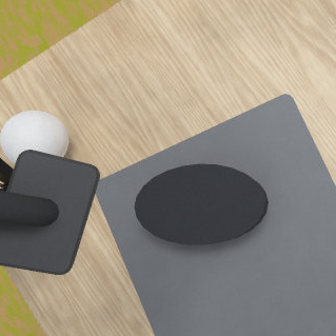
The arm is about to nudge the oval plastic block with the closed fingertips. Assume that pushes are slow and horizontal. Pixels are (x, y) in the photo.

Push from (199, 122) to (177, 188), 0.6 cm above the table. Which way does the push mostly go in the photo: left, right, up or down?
down

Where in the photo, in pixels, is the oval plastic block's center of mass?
(203, 204)

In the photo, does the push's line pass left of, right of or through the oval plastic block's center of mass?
Left of it

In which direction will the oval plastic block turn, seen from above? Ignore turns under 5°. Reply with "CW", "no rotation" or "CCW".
CCW
